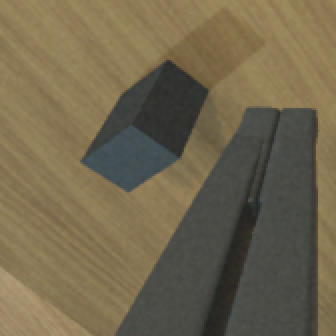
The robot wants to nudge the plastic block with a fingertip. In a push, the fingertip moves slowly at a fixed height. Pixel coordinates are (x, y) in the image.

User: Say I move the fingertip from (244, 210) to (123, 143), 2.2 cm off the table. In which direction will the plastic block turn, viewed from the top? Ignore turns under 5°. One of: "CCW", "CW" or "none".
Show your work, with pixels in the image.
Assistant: In the image, it goes mostly left.
The center of mass is at (148, 124). Projected to the push's height, it's at (143, 133).
The push's line passes below the center of mass.
Pushing left, below the center of mass, turns it clockwise.
Answer: CW
